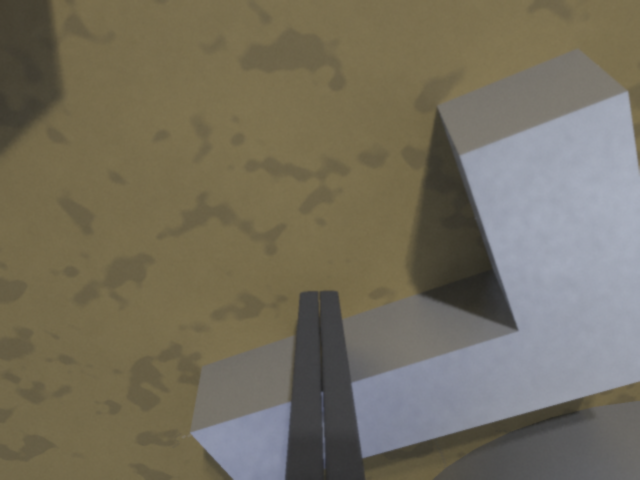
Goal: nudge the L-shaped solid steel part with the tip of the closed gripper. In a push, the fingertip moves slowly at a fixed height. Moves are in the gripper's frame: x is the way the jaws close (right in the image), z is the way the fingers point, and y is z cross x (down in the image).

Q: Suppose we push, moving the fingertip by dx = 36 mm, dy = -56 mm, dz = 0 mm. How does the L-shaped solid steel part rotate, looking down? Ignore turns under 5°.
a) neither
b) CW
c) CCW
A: b

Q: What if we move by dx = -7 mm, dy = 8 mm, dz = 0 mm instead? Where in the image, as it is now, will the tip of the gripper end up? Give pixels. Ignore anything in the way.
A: [286, 342]

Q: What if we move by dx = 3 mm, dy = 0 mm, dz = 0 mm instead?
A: [333, 312]
